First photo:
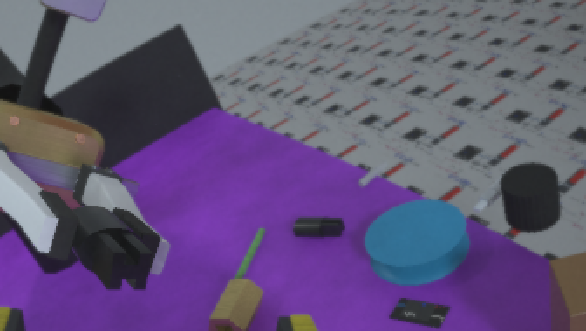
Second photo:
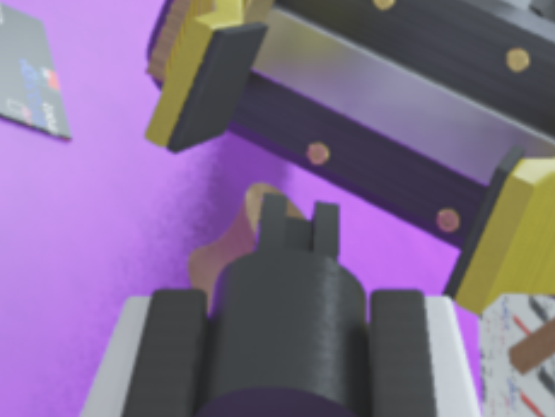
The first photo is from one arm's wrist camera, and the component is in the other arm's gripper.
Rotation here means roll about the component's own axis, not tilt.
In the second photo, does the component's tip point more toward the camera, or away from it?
Away
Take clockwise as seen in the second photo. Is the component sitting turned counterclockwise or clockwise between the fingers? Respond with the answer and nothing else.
Clockwise
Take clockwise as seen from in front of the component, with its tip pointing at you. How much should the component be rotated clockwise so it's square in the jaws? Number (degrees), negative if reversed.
10
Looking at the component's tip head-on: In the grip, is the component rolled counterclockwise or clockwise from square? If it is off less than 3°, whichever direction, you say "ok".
Counterclockwise
